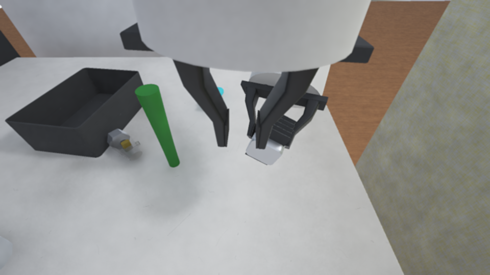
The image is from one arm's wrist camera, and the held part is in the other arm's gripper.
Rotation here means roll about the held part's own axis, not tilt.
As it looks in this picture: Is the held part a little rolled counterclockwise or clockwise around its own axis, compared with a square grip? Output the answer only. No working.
Clockwise
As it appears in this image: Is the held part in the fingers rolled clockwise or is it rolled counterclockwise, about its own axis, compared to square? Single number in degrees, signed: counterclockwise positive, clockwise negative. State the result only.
-20
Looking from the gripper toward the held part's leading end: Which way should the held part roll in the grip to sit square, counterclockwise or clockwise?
Clockwise
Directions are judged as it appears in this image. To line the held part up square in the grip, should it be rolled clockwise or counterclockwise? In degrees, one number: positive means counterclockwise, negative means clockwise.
20
